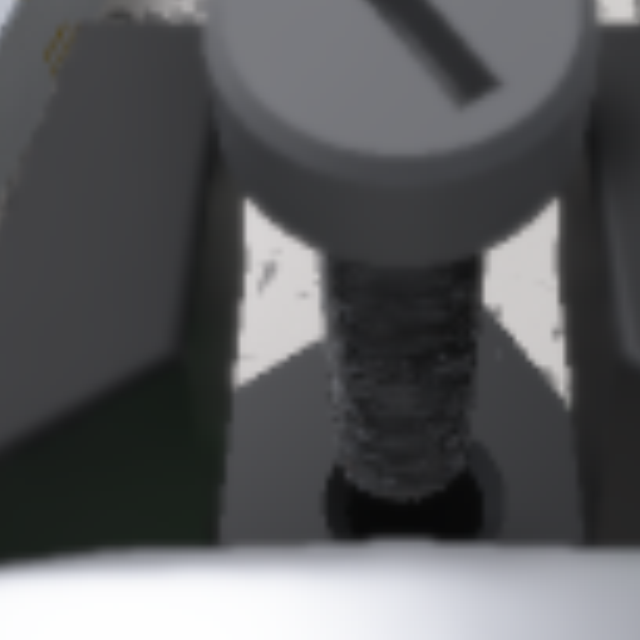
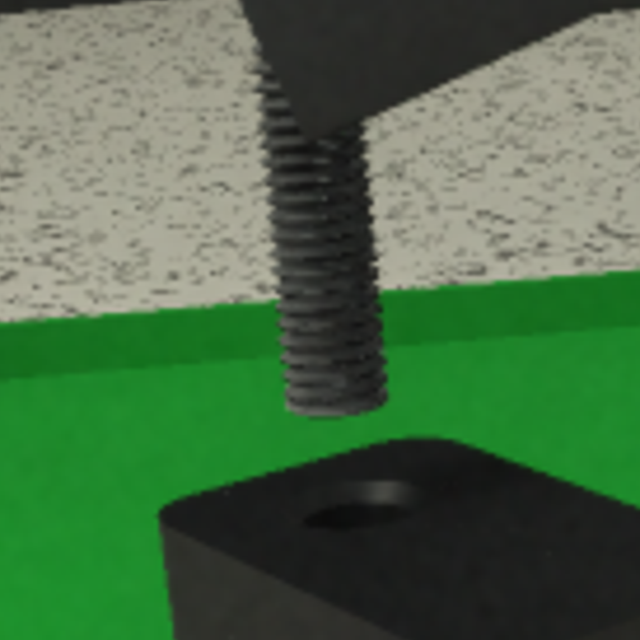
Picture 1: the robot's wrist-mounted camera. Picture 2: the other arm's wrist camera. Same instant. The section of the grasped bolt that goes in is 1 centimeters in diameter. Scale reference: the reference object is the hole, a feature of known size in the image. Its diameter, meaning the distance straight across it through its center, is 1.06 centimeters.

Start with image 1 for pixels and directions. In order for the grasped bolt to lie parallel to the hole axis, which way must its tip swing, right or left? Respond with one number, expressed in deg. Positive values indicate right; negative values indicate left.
+2
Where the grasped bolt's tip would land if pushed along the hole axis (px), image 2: (347, 507)
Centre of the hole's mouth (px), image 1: (414, 500)
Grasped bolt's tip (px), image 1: (401, 440)
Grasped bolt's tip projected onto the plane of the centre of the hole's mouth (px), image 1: (405, 491)
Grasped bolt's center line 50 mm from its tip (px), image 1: (401, 31)
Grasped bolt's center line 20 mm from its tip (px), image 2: (317, 185)

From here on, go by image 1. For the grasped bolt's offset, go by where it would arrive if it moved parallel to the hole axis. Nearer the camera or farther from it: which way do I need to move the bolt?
Nearer the camera.

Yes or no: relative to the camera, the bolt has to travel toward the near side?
Yes
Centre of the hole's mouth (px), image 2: (356, 504)
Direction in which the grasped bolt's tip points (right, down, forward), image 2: [0.05, 0.90, 0.43]
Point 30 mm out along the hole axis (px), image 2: (324, 183)
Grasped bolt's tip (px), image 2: (337, 404)
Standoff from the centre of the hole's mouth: 10 mm
